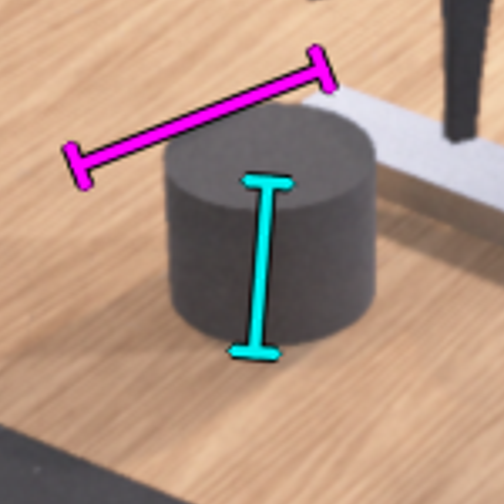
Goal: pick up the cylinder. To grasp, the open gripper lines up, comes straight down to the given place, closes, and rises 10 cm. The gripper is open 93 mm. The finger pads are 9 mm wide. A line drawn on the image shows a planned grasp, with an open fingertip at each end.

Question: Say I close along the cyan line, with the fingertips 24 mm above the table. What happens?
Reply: A finger hits the cylinder on the way in.
